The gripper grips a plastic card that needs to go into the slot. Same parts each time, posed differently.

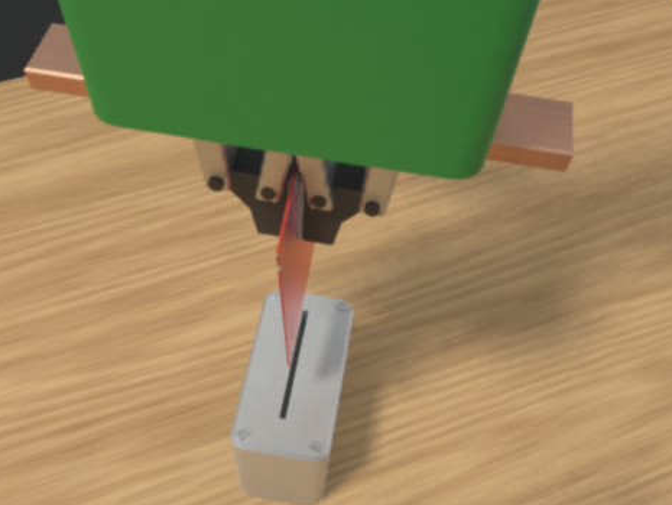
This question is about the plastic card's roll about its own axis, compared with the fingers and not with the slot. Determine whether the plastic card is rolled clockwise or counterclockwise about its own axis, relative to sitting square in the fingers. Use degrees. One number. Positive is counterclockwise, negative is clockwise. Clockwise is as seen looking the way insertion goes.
0
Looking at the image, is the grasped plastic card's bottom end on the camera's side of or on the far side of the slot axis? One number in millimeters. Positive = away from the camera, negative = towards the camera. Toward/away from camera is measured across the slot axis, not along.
8.1
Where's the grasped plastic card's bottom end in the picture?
(301, 304)
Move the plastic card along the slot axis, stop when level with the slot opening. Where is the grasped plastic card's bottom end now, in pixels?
(300, 346)
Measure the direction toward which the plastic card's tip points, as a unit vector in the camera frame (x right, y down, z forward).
[-0.01, 0.29, 0.96]
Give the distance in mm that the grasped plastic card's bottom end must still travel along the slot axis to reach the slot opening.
31.6 mm

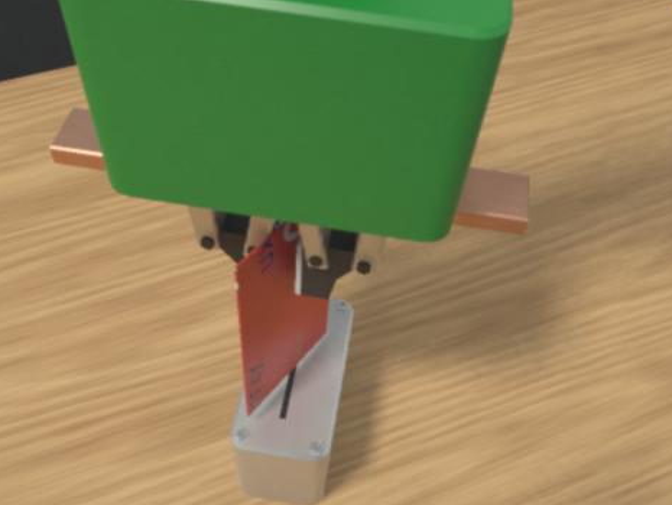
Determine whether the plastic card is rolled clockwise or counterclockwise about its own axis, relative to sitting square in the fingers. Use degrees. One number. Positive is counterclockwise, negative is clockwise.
-26
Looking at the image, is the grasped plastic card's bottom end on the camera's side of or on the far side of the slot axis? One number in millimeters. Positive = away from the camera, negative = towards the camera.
-8.5
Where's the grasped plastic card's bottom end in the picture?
(288, 372)
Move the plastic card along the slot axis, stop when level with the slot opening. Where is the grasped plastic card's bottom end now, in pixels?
(288, 379)
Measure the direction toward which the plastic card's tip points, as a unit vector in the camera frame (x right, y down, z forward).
[-0.05, 0.52, 0.85]
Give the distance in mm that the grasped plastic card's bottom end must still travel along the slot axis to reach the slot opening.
5.5 mm

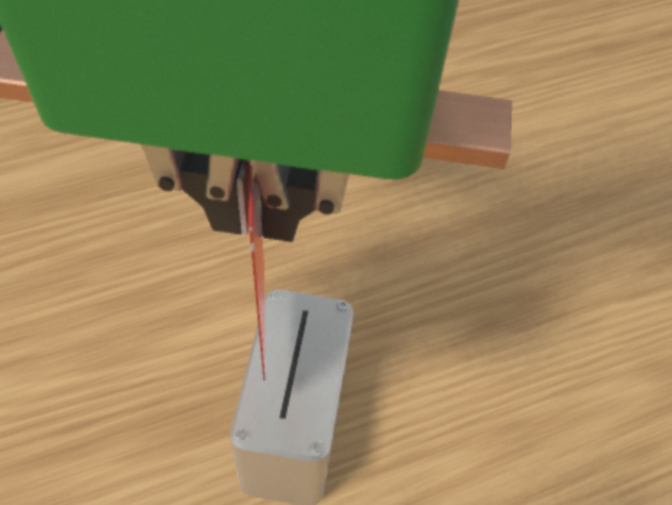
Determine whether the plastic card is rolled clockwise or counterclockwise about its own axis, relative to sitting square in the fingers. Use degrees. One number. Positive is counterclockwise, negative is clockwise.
11
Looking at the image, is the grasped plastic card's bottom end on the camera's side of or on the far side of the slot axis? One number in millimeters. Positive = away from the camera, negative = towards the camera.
3.2
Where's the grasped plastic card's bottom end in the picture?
(263, 320)
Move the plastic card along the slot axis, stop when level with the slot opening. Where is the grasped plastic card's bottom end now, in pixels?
(266, 356)
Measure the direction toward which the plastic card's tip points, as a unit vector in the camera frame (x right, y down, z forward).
[-0.03, 0.44, 0.90]
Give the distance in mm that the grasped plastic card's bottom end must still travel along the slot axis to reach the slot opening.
27.3 mm

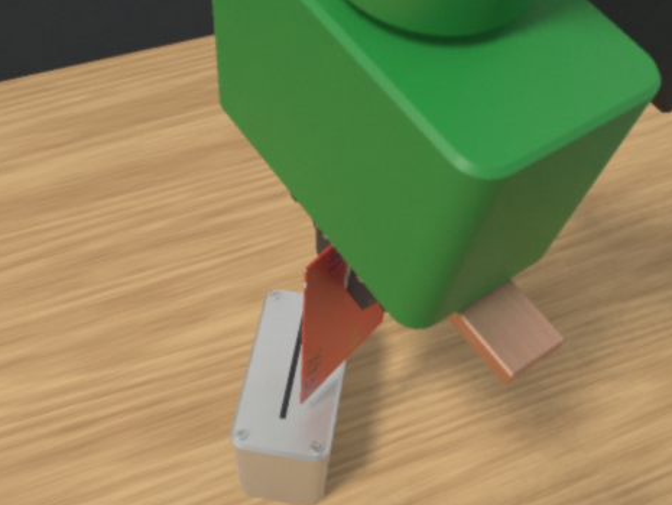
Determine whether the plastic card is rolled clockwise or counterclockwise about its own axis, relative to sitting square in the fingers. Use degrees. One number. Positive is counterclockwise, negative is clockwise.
14
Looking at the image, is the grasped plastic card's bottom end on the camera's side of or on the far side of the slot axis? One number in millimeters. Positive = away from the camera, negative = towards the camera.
-3.1
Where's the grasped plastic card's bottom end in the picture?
(342, 361)
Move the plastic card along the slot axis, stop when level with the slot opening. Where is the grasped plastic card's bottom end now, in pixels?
(341, 372)
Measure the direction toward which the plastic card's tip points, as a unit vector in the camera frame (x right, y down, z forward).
[-0.04, 0.46, 0.89]
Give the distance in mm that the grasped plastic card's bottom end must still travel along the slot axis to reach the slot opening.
8.9 mm

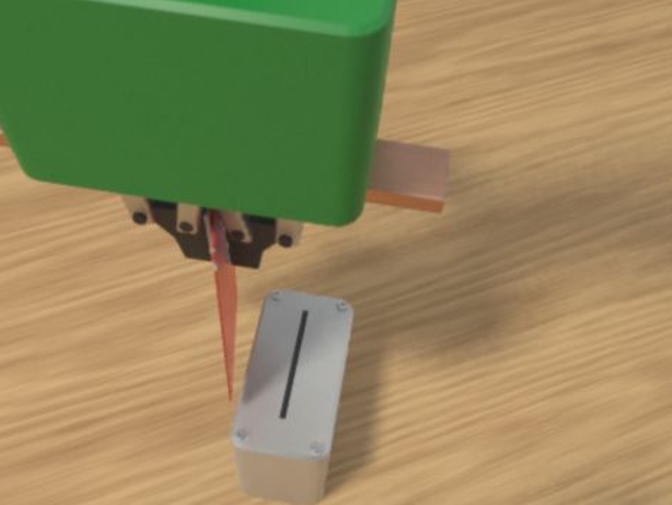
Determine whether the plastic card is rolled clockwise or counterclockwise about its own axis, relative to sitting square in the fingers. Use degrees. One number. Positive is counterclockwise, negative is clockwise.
11
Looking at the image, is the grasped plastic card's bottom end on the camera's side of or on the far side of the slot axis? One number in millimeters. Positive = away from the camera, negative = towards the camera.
3.9
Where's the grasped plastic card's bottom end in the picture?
(233, 346)
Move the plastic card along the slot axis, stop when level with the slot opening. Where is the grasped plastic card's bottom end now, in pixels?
(235, 357)
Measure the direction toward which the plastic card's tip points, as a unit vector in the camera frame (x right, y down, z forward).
[-0.06, 0.51, 0.86]
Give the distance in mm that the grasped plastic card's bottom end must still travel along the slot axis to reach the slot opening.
9.5 mm

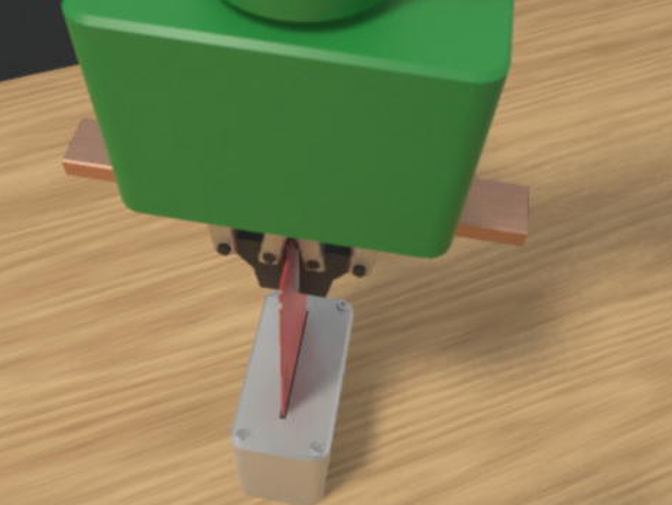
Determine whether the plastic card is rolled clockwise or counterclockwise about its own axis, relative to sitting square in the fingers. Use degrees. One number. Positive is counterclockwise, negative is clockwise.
0
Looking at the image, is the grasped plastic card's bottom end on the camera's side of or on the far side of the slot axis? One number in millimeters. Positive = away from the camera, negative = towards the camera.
0.0
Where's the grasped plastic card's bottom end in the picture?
(294, 361)
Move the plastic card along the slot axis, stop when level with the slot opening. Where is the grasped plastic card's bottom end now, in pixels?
(294, 362)
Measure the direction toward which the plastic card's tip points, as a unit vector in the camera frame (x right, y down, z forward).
[-0.04, 0.46, 0.89]
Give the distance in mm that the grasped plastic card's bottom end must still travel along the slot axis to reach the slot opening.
0.4 mm

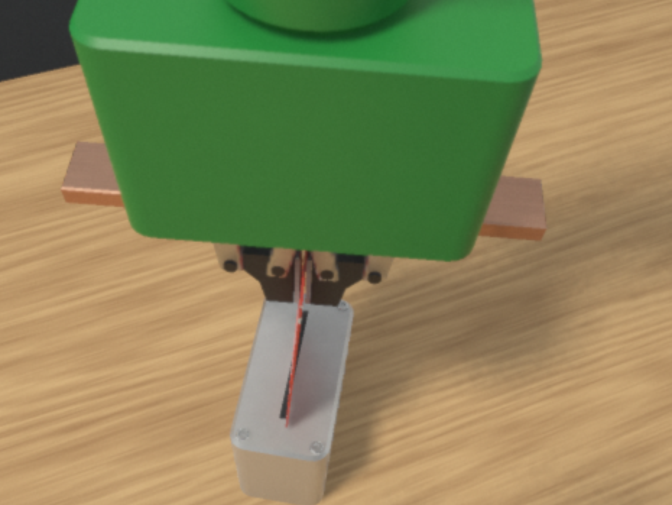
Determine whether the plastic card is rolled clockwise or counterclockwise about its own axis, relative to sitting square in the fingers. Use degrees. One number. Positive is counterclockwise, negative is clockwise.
0
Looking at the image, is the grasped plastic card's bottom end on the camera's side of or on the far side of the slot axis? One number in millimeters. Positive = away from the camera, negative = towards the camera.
-6.0
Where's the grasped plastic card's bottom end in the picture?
(292, 370)
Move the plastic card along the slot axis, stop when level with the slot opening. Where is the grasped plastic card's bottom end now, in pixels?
(292, 374)
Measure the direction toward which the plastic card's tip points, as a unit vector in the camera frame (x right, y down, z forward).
[-0.09, 0.45, 0.89]
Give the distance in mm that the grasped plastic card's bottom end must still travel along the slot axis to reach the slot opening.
3.0 mm

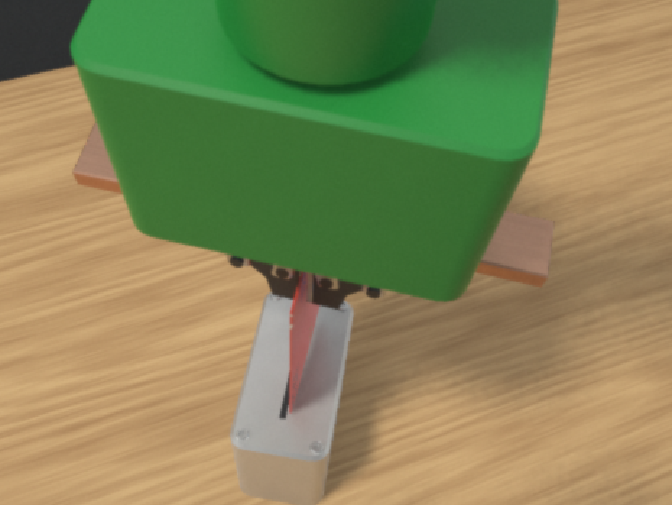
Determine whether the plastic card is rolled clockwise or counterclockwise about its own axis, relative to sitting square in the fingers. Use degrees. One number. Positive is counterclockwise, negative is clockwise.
0
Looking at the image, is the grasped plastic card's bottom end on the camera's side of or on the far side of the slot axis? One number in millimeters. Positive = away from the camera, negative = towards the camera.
1.1
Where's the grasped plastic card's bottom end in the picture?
(305, 356)
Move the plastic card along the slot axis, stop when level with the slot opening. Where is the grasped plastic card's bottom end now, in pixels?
(305, 360)
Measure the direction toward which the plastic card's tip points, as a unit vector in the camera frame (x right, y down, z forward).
[-0.04, 0.35, 0.93]
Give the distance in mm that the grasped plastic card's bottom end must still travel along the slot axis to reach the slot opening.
3.1 mm
